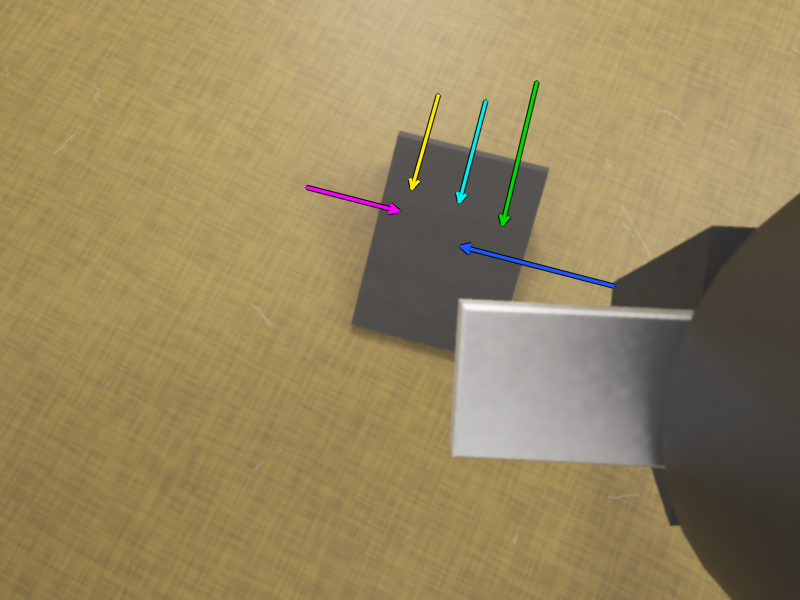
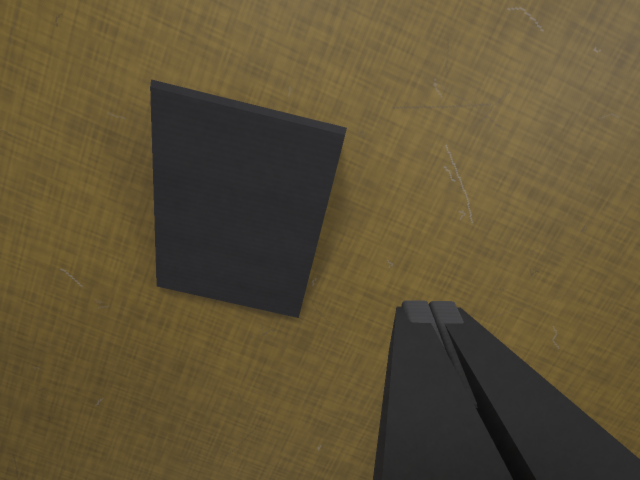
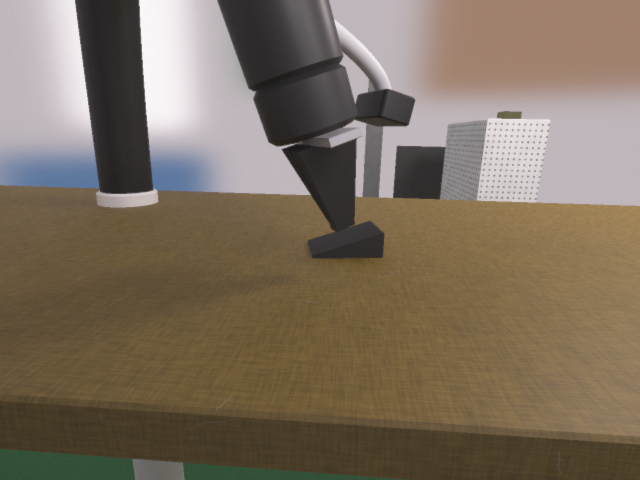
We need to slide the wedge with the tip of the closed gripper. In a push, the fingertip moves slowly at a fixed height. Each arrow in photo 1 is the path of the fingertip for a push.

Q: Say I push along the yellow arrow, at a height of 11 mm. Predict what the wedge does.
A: It slides, and turns counterclockwise by about 25° (seen from above).
